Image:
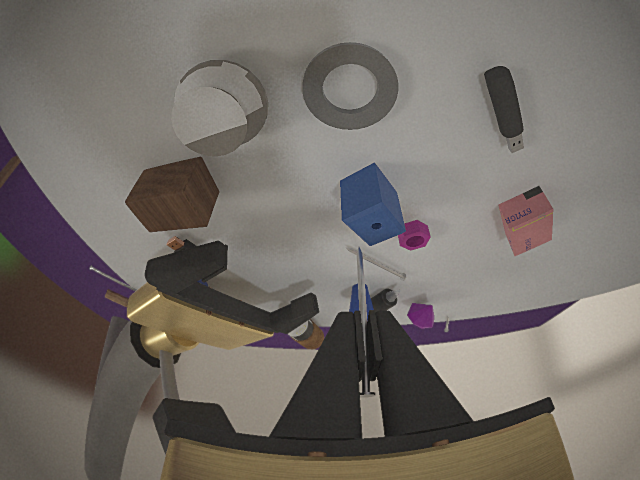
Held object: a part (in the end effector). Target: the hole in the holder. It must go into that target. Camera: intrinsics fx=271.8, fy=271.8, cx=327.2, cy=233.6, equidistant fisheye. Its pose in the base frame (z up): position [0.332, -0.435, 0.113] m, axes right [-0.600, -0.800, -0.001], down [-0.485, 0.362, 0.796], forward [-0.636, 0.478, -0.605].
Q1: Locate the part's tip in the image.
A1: (359, 246)
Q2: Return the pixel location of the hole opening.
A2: (376, 227)
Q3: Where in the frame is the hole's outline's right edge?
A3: (381, 226)
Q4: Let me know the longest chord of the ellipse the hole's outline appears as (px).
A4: 10 px
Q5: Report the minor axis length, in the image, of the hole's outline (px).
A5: 6 px
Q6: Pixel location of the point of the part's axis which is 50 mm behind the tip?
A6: (364, 344)
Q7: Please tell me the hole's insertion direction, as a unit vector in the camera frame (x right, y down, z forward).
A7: [0.00, -0.80, 0.61]
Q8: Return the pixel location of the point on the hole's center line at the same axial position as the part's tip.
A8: (378, 237)
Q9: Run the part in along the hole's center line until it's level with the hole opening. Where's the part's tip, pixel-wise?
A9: (358, 236)
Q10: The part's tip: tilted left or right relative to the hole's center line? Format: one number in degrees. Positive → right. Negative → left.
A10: 0
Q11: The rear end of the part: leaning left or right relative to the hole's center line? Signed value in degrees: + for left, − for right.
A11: 0
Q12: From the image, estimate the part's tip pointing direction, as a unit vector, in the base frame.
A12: [-0.10, 0.05, -0.99]
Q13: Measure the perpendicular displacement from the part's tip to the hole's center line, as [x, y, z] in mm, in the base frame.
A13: [0.9, -11.3, 0.0]
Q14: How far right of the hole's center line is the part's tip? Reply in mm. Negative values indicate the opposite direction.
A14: -10
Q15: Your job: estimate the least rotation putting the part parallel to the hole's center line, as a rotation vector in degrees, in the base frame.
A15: [-3, -6, 0]
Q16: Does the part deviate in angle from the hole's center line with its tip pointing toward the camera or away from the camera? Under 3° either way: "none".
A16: away
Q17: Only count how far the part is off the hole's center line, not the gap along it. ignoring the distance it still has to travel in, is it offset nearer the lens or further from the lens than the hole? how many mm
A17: further from the lens, 6 mm
